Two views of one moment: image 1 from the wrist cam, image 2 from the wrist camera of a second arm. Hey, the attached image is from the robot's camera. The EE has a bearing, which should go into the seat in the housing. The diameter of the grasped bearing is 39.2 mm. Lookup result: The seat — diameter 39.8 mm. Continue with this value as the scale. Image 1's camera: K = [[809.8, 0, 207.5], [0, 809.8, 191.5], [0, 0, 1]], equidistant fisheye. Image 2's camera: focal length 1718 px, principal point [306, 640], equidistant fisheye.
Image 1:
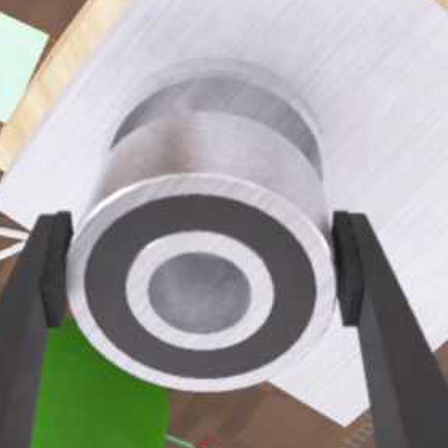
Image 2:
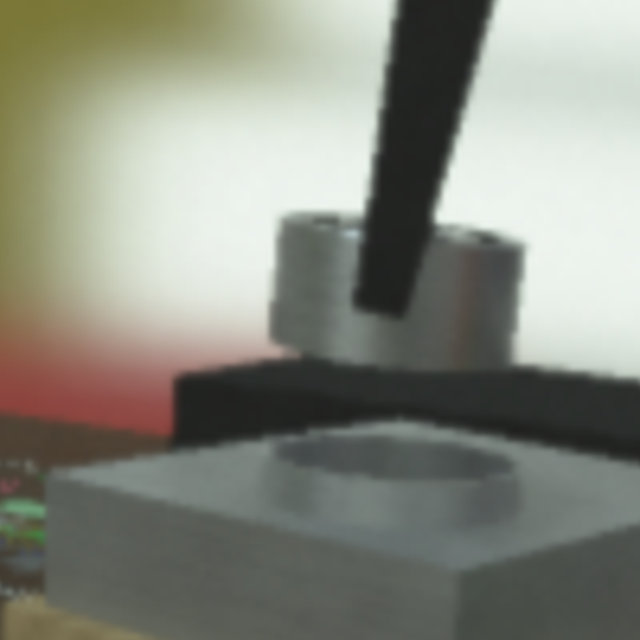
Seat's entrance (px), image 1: [214, 180]
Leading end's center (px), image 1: [206, 221]
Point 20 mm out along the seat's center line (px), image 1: [213, 236]
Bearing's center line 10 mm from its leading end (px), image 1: [203, 256]
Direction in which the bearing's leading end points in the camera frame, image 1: [0.05, -0.51, 0.86]
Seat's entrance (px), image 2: [393, 457]
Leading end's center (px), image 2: [390, 348]
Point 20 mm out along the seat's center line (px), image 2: [400, 333]
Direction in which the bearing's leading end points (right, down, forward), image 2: [-0.09, 0.94, 0.32]
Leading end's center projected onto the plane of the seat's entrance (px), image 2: [384, 457]
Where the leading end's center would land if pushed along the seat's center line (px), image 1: [208, 172]

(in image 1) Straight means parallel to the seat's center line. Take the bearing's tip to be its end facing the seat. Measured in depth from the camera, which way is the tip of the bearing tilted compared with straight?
Toward the camera

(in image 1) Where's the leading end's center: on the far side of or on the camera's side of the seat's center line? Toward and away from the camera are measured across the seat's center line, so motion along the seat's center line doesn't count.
Camera's side

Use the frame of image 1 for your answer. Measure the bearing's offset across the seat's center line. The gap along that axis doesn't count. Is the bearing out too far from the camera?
No

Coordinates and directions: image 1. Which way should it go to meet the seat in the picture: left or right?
Right

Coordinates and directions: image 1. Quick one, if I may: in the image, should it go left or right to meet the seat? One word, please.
right

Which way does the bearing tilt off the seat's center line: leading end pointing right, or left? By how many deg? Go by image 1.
2 degrees right

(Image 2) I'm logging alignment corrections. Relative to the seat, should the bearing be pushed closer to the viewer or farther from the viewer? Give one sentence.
It should be pushed farther from the viewer.

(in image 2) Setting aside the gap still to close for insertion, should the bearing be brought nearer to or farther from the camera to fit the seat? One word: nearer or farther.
farther

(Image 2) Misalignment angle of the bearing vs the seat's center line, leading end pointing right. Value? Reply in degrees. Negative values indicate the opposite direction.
-3
